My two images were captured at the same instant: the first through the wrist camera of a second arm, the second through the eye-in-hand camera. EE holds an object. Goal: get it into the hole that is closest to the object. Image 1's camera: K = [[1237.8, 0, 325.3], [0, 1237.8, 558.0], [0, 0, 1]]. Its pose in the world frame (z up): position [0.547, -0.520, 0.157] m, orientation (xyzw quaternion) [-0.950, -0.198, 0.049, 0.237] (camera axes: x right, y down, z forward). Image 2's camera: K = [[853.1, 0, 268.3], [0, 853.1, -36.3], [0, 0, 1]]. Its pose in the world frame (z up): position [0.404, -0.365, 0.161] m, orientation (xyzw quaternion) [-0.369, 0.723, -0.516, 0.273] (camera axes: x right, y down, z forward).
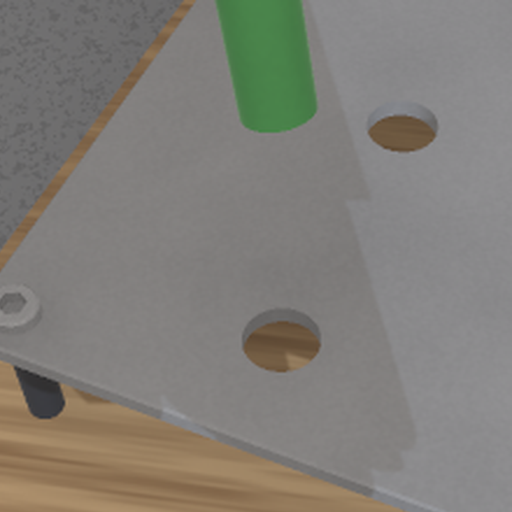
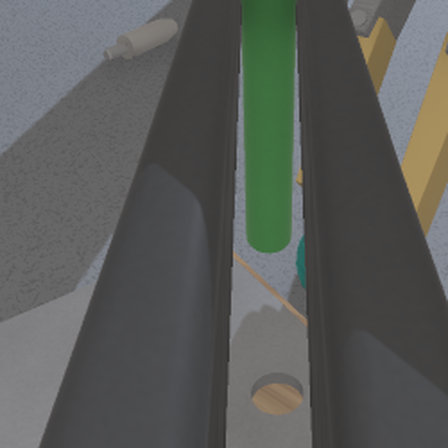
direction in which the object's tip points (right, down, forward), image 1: [0.13, 0.63, 0.76]
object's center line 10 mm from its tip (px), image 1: [260, 10]
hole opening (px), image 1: [281, 339]
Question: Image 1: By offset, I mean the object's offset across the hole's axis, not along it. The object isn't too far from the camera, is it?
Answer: Yes, it is.
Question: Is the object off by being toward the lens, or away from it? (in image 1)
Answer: Away from the lens, 1 mm.
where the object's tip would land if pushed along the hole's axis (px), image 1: [287, 334]
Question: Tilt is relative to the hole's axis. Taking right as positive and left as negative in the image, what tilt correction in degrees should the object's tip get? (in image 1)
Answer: -7°
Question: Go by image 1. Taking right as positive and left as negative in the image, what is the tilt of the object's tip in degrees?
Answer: 7°
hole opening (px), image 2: [277, 393]
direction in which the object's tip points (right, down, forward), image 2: [0.00, 0.84, 0.53]
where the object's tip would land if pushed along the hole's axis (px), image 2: [271, 394]
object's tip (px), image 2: [268, 234]
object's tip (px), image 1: [278, 110]
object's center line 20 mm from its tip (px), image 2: [268, 148]
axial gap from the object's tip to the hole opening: 35 mm
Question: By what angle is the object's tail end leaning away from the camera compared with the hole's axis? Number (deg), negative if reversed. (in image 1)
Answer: +12
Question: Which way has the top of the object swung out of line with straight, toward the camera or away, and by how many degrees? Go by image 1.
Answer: Away from the camera, 12°
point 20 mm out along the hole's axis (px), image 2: [276, 303]
